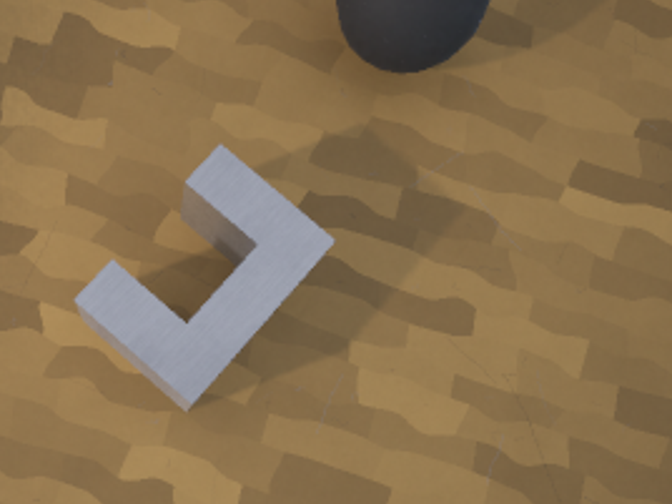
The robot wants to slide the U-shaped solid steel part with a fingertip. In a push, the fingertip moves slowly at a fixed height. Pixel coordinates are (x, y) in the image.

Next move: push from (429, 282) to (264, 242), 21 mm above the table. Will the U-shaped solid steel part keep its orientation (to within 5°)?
No
